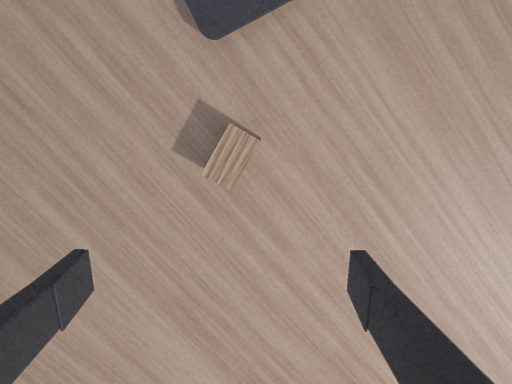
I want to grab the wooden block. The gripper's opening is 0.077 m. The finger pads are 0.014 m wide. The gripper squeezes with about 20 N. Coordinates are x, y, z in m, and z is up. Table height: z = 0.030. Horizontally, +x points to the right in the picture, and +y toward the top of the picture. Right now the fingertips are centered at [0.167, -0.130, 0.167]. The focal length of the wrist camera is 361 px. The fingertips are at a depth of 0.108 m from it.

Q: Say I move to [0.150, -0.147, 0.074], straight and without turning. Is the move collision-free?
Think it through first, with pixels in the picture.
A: Path of the gripper's tip: [220, 270] to [204, 213]
Height above the table: 0.137 m to 0.044 m
Nothing is in the way.
Answer: Yes.
